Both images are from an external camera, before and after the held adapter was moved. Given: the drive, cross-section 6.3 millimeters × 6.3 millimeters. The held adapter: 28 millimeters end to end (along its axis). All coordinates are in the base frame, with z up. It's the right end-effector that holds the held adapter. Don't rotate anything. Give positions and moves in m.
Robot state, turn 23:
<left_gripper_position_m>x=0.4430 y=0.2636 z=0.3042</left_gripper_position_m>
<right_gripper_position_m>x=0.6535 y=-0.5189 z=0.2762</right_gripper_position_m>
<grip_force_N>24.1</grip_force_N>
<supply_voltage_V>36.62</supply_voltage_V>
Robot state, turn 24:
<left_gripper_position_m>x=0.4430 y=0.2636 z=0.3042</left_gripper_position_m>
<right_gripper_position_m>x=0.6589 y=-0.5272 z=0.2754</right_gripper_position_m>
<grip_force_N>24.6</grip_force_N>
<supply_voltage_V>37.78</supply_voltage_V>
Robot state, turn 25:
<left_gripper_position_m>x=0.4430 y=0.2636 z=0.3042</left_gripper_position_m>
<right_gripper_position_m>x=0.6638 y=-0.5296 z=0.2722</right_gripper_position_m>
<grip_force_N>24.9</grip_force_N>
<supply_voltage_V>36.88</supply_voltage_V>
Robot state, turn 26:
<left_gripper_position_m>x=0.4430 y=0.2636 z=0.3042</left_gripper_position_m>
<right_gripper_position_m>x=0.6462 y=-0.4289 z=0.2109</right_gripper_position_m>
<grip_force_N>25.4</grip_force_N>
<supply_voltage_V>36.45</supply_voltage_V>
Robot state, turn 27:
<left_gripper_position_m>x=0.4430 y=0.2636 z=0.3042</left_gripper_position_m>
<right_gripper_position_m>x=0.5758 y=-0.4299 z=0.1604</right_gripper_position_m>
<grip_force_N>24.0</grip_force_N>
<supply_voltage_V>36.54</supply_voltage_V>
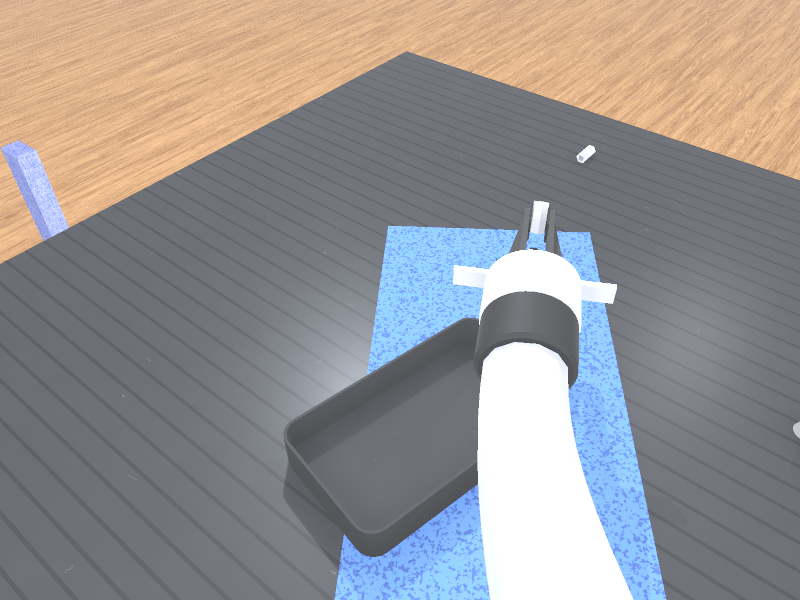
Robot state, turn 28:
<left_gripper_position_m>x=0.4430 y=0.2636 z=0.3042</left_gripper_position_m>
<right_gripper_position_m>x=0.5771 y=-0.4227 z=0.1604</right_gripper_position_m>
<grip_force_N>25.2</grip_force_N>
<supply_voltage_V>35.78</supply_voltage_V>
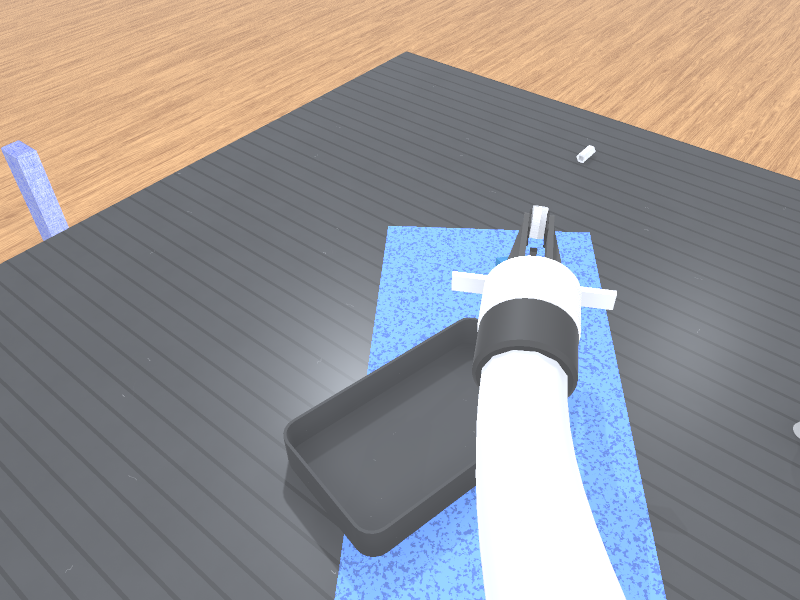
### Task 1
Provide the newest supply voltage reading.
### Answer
35.78 V

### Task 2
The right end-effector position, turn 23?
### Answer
x=0.6535 y=-0.5189 z=0.2762

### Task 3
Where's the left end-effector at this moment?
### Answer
x=0.4430 y=0.2636 z=0.3042
